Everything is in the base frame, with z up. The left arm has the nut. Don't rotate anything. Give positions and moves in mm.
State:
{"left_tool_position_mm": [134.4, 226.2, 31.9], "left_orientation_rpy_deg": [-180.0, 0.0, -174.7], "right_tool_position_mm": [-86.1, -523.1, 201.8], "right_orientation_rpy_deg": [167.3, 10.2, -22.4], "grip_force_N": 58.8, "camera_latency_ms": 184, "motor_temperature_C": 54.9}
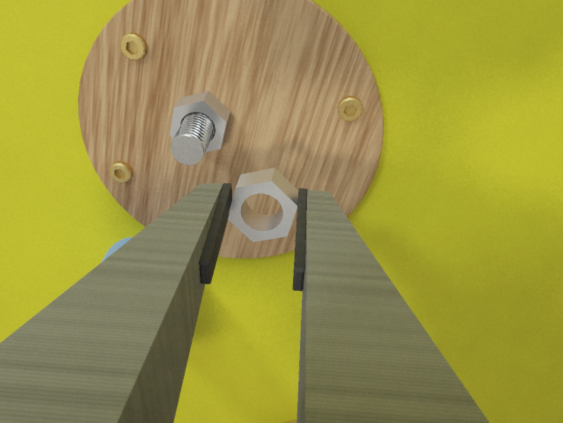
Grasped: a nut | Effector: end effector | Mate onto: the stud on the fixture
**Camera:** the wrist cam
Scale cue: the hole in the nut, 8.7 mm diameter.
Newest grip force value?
58.8 N

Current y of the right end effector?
-523.1

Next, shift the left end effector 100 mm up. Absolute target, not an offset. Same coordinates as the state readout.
[134.4, 226.2, 131.9]
